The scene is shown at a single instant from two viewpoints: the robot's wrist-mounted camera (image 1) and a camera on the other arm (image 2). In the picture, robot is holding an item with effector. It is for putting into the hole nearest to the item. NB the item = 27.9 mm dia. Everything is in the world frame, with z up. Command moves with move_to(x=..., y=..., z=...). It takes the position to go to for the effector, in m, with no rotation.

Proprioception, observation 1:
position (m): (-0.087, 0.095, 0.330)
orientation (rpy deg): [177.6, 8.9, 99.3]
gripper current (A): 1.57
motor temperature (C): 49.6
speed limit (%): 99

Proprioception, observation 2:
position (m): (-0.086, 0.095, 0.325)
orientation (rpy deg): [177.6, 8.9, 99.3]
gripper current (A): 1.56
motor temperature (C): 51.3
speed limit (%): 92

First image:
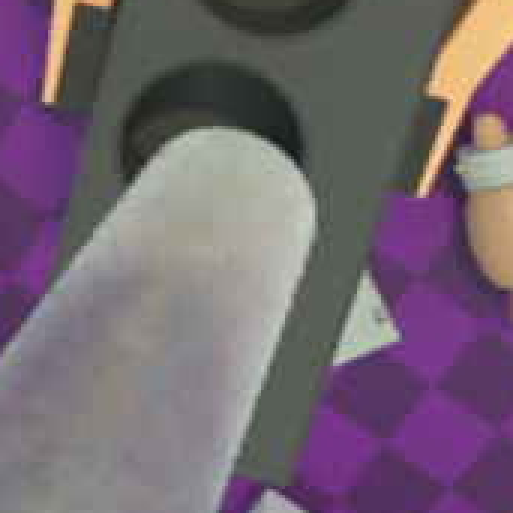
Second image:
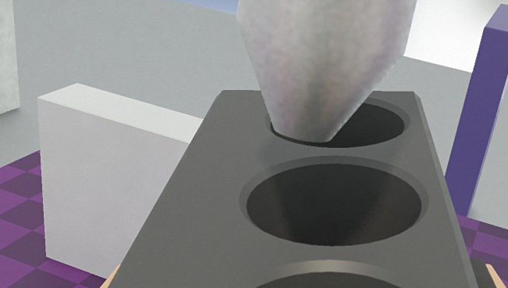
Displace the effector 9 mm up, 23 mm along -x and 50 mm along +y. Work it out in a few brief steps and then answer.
Now at (-0.086, 0.095, 0.325)
Move by (-0.023, 0.050, 0.009)
x: -0.086 - 0.023 = -0.109
y: 0.095 + 0.050 = 0.145
z: 0.325 + 0.009 = 0.334
Final answer: move_to(x=-0.109, y=0.145, z=0.334)

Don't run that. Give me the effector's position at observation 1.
(-0.087, 0.095, 0.330)
